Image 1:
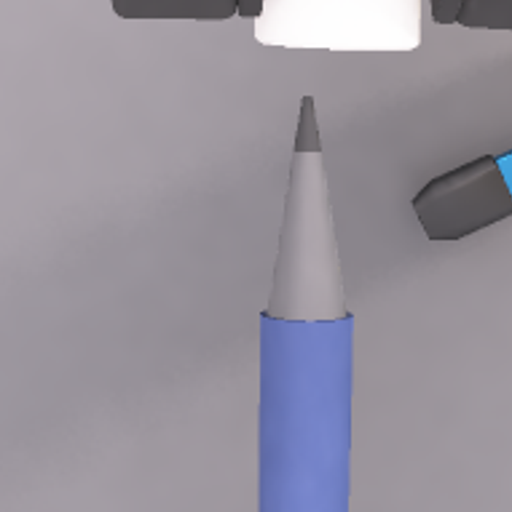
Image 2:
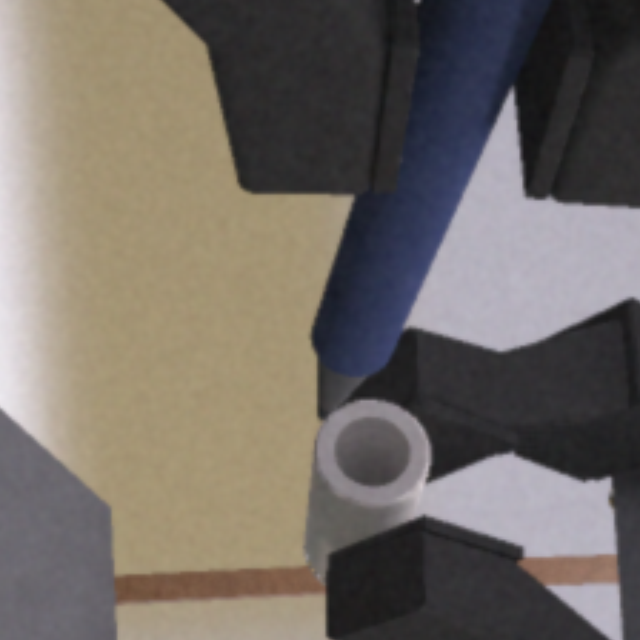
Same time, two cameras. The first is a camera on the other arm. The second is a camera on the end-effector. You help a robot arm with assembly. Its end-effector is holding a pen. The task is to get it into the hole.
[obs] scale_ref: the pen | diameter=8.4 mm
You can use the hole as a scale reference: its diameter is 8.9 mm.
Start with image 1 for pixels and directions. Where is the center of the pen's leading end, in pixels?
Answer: [307, 96]
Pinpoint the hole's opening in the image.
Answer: [337, 44]
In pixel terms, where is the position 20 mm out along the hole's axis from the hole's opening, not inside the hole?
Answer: [329, 275]
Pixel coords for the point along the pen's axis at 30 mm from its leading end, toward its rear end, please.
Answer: [305, 426]
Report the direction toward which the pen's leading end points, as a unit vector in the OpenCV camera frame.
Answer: [-0.01, -0.96, -0.28]
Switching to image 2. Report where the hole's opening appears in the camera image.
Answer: [372, 451]
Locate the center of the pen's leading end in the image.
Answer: [321, 418]
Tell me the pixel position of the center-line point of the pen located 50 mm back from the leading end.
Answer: [417, 171]
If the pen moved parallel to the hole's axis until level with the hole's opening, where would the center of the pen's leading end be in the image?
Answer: [319, 437]
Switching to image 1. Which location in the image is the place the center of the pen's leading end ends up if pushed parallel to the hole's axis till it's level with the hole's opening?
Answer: [308, 39]
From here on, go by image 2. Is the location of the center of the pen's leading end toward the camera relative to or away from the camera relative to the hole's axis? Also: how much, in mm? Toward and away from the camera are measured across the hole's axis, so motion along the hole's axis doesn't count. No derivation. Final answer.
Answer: Away, 0.7 mm
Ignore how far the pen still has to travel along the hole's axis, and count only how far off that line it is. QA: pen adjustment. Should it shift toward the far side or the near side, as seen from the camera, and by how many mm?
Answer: Near side, 0.7 mm
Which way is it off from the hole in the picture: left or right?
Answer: Left
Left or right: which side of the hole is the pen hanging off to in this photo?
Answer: left
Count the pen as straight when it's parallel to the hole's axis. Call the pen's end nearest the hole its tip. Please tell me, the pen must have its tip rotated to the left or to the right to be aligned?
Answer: To the right.
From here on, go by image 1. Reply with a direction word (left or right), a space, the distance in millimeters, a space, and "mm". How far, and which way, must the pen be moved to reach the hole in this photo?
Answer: right 2.4 mm
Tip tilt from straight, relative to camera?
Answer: 6° away from the camera.
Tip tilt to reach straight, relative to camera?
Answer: 6° toward the camera.
